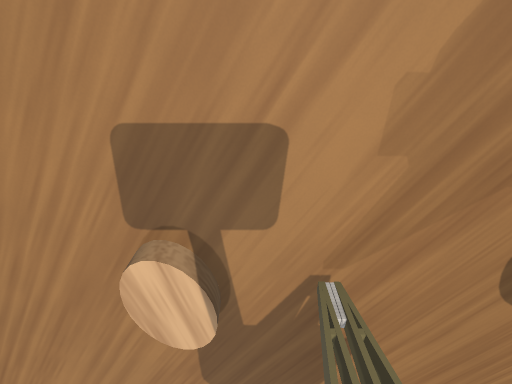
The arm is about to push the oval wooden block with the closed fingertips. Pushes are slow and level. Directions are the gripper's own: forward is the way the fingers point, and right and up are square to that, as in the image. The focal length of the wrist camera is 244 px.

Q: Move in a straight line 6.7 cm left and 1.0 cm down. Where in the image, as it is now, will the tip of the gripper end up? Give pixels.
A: (195, 298)

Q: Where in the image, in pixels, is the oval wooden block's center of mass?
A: (175, 298)

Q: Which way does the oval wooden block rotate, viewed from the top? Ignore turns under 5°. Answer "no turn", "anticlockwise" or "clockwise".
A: no turn
